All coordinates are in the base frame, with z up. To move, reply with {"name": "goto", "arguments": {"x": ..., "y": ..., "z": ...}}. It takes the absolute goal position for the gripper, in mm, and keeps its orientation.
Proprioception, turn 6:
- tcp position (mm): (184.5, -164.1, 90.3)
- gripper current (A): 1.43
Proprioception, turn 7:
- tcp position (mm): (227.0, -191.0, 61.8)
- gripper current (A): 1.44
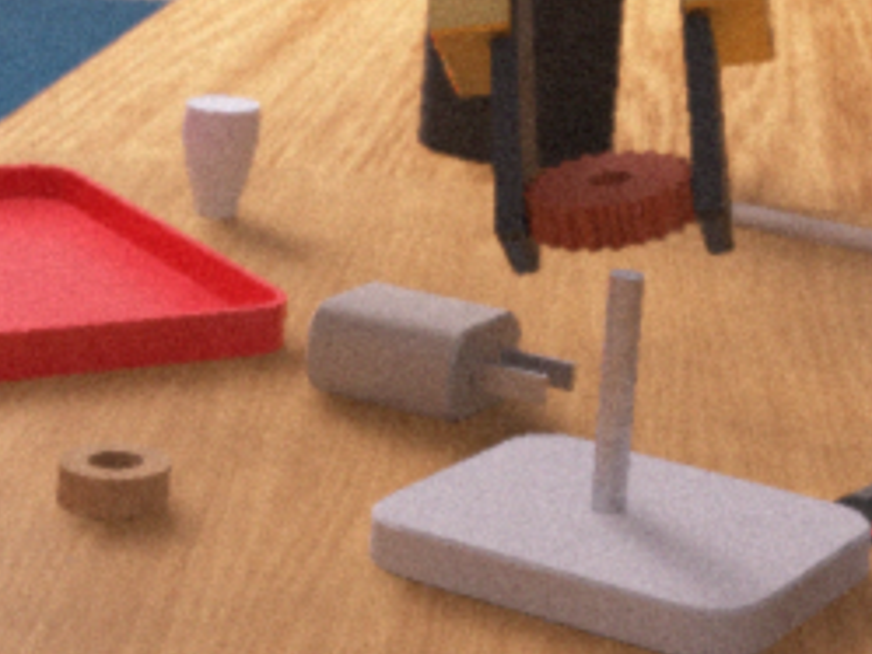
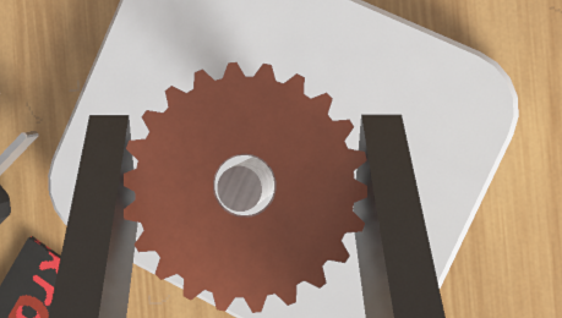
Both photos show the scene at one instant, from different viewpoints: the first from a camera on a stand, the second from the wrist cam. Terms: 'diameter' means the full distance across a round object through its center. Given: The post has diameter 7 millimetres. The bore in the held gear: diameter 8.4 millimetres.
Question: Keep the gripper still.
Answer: {"name": "goto", "arguments": {"x": 227.0, "y": -191.0, "z": 61.8}}
